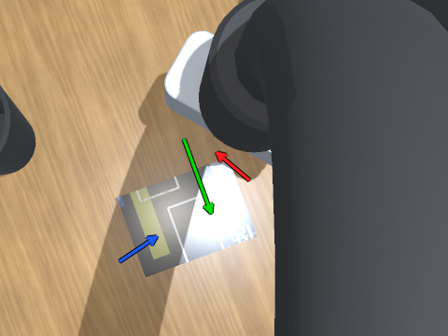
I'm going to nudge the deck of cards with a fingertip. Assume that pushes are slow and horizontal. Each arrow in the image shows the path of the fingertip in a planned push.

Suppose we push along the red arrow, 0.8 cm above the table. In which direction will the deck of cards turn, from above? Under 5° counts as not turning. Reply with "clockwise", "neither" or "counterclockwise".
counterclockwise
